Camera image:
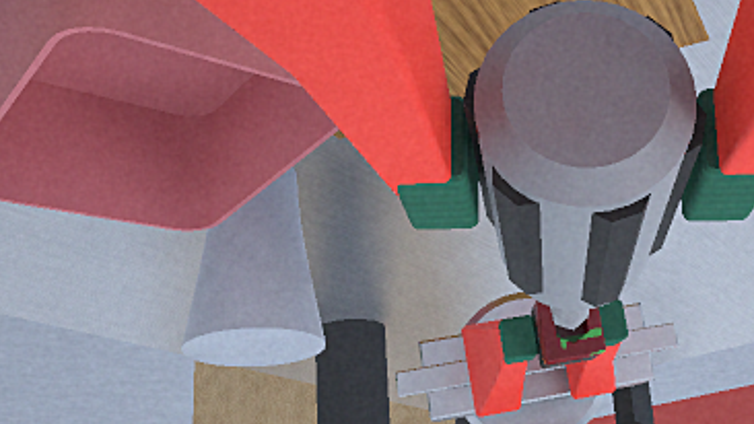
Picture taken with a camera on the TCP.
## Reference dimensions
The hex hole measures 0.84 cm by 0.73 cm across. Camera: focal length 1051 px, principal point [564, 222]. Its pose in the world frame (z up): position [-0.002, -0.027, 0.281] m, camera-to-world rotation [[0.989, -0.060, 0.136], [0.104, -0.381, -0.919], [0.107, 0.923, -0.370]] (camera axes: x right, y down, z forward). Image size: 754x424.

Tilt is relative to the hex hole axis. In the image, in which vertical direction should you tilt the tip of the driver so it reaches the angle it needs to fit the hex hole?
Up
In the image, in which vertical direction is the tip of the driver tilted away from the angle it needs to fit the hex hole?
Down
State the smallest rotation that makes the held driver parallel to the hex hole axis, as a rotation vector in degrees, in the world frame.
[5, 1, -4]
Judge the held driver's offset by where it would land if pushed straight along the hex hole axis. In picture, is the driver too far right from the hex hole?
No
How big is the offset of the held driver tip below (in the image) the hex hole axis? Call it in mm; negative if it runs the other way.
0.3
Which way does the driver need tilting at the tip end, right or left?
Left
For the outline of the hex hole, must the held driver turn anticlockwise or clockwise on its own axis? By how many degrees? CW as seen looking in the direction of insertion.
1° clockwise
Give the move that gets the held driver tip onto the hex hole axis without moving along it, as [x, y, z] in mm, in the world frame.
[3.0, 0.1, 0.0]
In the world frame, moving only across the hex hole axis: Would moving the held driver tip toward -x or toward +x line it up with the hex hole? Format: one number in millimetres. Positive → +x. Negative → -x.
3.0
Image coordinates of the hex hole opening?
[571, 324]
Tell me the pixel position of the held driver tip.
[569, 311]
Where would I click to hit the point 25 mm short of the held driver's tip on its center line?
[571, 282]
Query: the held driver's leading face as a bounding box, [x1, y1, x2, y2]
[553, 295, 585, 327]
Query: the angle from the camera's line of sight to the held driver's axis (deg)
12
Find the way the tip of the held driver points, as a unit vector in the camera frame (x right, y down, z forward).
[-0.01, 0.28, 0.96]
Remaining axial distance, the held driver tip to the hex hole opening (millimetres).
Unclear when looking along the axis: roughly 21 to 45 mm. A side view would help.
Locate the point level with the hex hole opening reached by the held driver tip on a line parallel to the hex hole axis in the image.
[558, 325]
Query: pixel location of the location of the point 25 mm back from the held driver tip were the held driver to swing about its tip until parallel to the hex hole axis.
[581, 294]
